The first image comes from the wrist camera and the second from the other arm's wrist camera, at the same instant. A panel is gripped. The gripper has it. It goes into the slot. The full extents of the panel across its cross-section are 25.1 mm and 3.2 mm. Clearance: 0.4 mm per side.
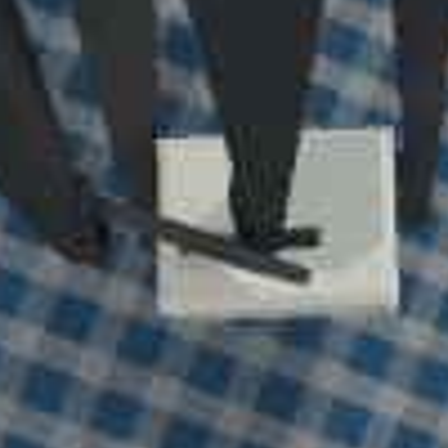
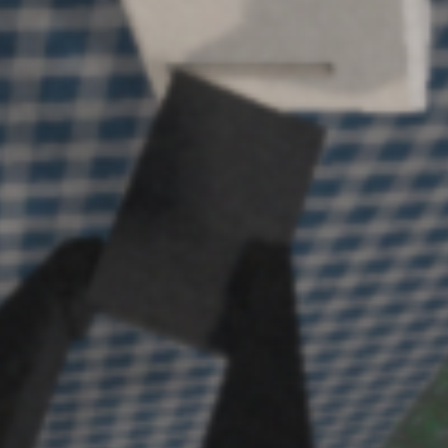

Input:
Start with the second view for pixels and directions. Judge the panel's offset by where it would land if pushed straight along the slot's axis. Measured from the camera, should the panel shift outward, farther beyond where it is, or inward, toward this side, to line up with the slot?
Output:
Inward
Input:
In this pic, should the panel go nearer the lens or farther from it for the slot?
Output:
Nearer
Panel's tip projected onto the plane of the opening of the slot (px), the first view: (250, 257)
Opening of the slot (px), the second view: (249, 70)
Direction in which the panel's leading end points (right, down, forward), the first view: [0.21, -0.05, 0.98]
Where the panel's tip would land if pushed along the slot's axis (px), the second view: (253, 82)
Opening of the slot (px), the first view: (249, 240)
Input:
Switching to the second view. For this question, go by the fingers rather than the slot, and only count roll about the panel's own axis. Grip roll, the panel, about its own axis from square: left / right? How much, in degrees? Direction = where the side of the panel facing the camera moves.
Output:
22.8 degrees right
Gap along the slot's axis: 4 mm
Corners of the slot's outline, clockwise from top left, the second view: (164, 61), (332, 63), (334, 78), (169, 77)
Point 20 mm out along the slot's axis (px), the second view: (231, 183)
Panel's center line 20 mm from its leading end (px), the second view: (209, 216)
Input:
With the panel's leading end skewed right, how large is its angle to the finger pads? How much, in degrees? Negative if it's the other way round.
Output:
+10.7
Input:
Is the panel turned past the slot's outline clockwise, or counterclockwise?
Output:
clockwise
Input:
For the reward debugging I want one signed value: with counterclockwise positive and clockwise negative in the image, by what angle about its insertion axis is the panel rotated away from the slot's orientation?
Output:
-22.8°
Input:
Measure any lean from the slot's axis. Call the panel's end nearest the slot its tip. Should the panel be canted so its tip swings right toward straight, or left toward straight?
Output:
Left
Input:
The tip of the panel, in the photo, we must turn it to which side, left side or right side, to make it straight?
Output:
left
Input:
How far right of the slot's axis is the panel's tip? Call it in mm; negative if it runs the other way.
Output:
+1
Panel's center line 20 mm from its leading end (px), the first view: (206, 242)
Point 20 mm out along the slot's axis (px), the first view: (231, 223)
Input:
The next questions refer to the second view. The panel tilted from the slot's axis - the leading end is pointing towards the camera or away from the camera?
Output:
Towards
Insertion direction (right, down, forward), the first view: [0.02, -0.03, 1.00]
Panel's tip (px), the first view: (247, 255)
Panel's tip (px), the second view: (250, 102)
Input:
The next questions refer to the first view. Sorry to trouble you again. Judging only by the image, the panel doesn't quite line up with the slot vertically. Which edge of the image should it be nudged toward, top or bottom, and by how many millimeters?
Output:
Top, 3 mm
